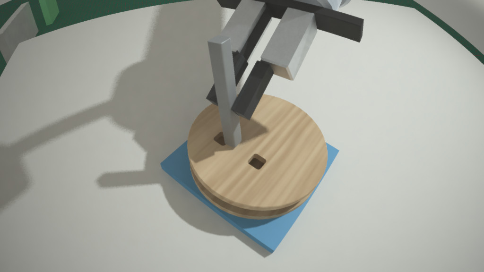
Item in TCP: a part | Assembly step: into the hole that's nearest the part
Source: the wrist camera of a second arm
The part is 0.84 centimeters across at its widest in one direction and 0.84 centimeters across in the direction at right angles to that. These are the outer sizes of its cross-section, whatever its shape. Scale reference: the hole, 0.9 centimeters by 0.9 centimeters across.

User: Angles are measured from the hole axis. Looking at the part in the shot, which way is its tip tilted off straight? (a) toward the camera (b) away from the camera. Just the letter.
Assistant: a

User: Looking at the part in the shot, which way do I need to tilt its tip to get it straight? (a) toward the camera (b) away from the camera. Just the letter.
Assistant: b

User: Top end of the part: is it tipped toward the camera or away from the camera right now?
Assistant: away

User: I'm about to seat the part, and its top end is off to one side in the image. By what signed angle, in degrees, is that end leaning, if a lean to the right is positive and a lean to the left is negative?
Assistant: -9°

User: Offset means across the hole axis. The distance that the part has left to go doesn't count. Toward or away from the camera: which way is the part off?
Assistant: Toward the camera

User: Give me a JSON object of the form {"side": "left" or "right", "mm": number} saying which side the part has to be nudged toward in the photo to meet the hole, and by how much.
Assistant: {"side": "left", "mm": 6.8}

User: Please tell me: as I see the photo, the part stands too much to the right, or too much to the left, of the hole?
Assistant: Too much to the right

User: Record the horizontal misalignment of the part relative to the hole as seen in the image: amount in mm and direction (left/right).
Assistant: 6.8 mm right
